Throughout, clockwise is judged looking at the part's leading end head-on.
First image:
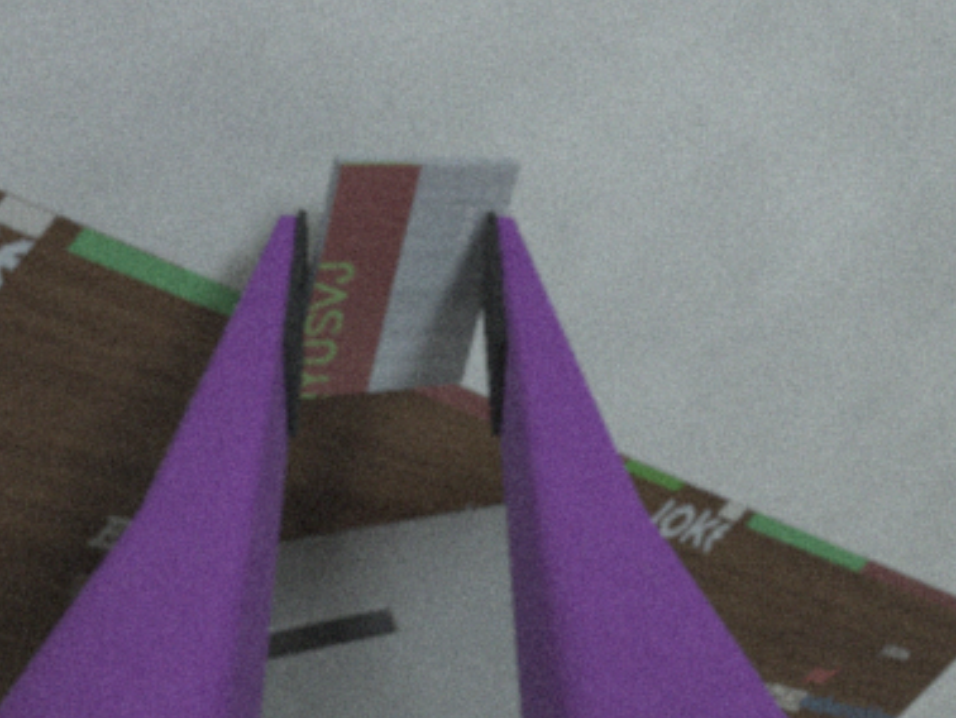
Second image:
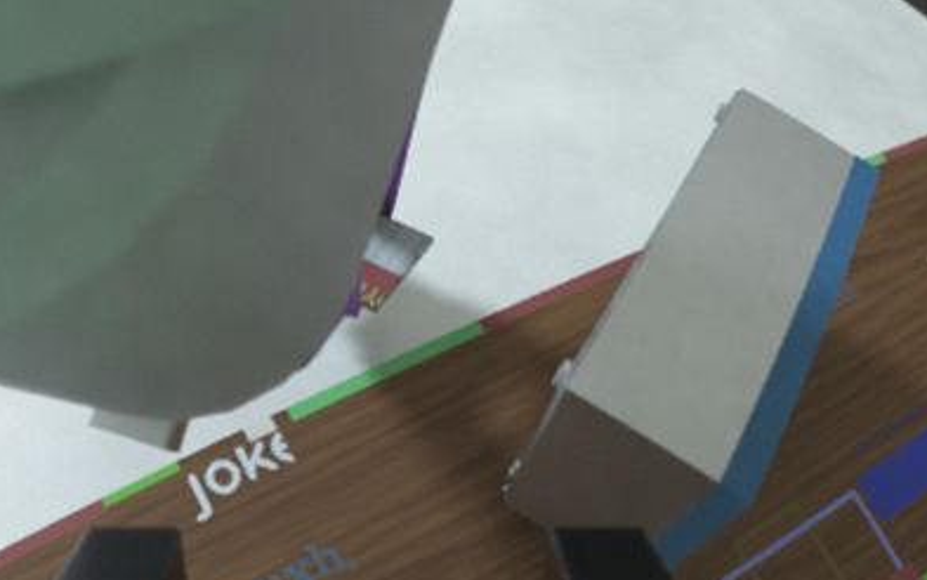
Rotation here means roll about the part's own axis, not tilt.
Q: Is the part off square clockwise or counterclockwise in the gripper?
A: clockwise

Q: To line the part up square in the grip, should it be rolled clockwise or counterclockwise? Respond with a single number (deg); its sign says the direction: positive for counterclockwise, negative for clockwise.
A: 24.2

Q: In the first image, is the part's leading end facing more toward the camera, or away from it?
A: away
